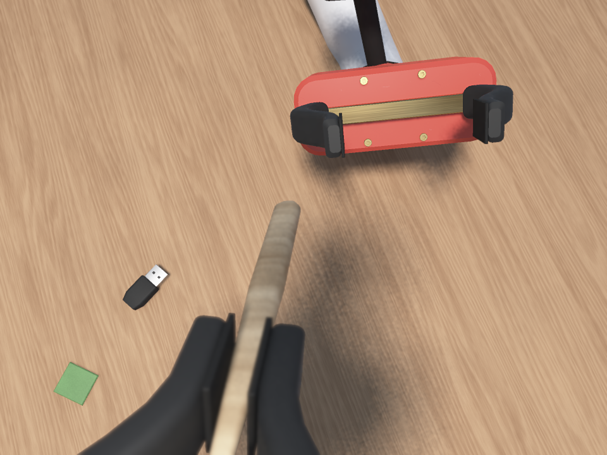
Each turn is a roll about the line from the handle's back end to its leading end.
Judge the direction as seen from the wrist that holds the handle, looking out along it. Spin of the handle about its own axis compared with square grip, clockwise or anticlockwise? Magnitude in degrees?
anticlockwise, 9 degrees

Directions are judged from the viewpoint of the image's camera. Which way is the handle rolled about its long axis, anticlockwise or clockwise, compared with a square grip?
anticlockwise

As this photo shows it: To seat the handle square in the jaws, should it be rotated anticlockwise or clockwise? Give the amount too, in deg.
clockwise, 9 degrees

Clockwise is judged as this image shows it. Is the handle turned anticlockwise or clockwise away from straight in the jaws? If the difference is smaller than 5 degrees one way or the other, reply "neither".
anticlockwise
